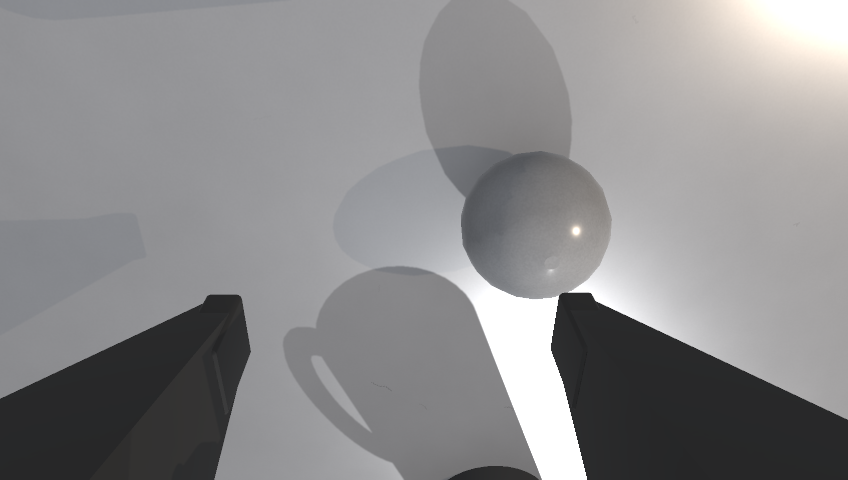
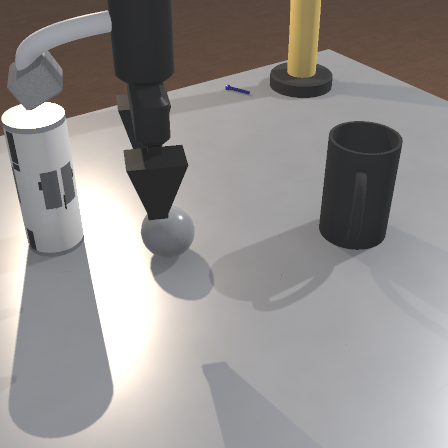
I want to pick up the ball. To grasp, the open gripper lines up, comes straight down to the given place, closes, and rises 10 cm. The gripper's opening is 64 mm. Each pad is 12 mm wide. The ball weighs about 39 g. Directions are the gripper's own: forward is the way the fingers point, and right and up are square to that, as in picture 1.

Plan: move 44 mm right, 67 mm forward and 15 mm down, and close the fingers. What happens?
It's held firmly, and lifts cleanly.

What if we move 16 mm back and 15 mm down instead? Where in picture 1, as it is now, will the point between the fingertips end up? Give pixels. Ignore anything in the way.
[402, 436]

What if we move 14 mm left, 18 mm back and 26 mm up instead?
[313, 261]

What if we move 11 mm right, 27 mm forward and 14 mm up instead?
[449, 206]

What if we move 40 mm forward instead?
[402, 233]

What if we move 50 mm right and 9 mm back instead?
[654, 347]

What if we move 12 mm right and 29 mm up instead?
[467, 195]
